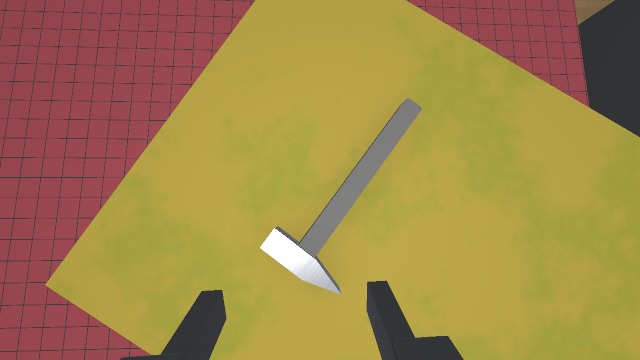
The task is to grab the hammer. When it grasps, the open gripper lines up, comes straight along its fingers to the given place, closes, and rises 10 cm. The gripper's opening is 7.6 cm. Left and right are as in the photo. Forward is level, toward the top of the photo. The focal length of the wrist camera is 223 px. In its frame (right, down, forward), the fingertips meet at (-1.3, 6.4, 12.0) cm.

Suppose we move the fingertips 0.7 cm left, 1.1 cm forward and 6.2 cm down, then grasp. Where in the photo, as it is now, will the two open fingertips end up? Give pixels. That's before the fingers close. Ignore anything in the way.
(246, 256) and (339, 251)

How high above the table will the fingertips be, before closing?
2.6 cm

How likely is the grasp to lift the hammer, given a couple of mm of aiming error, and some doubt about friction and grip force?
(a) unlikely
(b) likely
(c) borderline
a

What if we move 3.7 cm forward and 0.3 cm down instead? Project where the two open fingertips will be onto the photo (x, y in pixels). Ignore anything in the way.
(230, 231) and (363, 225)

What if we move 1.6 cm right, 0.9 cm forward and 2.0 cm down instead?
(263, 273) and (382, 266)

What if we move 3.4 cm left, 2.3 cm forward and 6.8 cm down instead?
(216, 239) and (306, 235)

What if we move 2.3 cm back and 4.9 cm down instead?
(249, 306) and (350, 300)

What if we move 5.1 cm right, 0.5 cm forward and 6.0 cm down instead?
(318, 263) and (410, 258)

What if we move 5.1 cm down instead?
(251, 273) and (350, 268)
